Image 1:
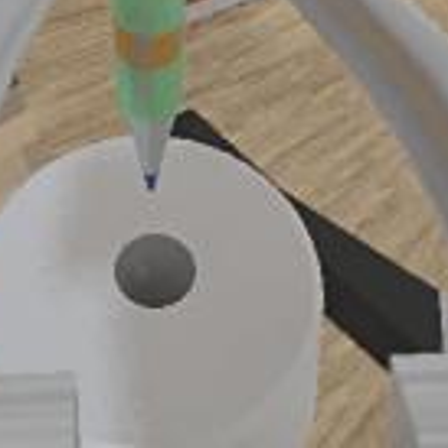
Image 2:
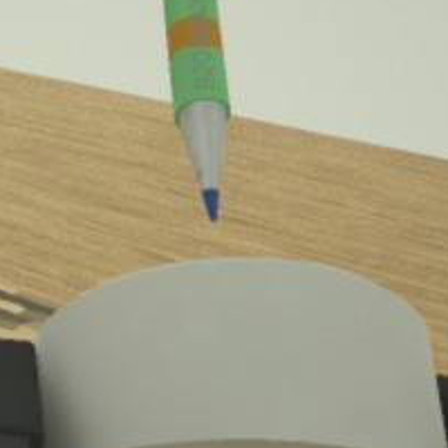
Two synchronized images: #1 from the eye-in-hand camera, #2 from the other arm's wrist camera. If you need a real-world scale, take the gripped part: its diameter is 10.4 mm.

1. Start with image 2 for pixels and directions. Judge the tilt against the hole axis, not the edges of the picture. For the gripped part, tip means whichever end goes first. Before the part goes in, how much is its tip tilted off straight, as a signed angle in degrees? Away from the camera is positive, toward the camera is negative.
+2°
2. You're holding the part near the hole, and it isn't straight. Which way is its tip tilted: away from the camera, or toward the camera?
away
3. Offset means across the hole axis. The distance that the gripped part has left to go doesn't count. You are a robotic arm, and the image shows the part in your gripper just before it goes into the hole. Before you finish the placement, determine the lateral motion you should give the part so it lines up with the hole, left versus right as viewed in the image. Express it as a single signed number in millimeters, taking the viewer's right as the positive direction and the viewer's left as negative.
+1.7 mm
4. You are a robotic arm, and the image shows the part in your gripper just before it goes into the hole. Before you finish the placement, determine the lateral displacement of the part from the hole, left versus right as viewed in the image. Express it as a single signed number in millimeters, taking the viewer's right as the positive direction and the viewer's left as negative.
-1.7 mm
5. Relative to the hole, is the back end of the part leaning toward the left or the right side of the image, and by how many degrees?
Toward the left side, 3 degrees
